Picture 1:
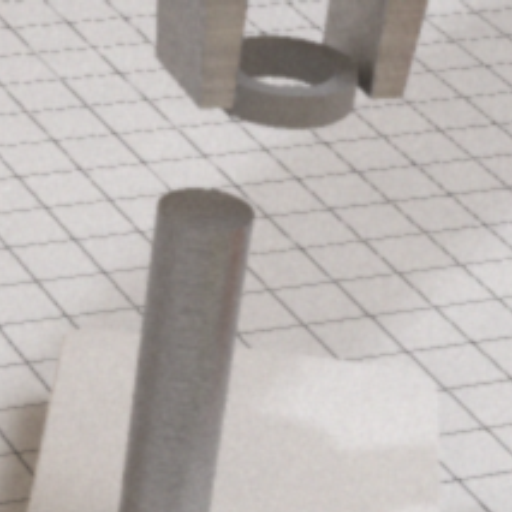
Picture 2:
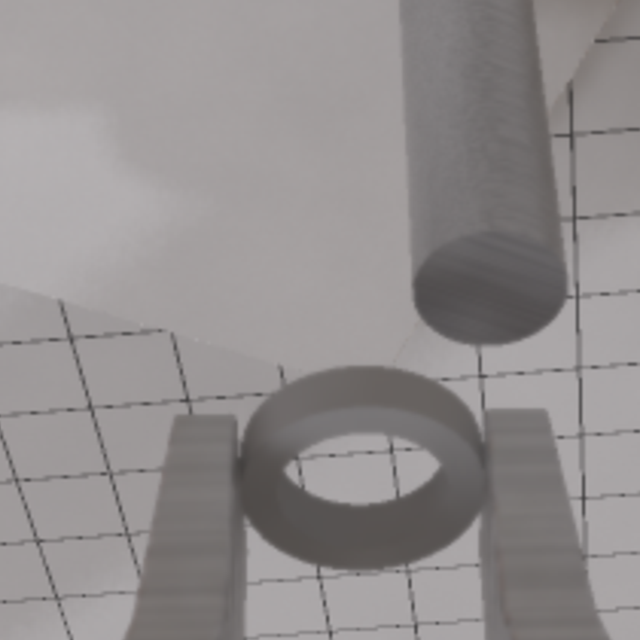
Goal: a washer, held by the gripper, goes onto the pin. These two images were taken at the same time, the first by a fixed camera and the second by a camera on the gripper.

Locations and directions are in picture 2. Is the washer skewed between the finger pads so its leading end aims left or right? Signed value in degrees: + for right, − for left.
-1
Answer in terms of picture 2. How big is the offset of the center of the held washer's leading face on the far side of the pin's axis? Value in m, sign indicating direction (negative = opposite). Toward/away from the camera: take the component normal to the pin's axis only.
0.0048
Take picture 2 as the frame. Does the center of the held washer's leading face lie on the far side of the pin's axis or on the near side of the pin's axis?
far side
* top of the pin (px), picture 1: (205, 209)
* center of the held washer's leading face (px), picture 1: (280, 98)
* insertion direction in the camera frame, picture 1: [-0.08, 0.80, 0.59]
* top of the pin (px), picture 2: (490, 290)
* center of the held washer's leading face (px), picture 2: (361, 448)
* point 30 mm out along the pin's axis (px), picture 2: (514, 563)
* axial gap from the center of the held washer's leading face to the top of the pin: 0.0131 m
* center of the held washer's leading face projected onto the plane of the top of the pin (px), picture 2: (359, 337)
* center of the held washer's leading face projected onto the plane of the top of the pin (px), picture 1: (267, 186)
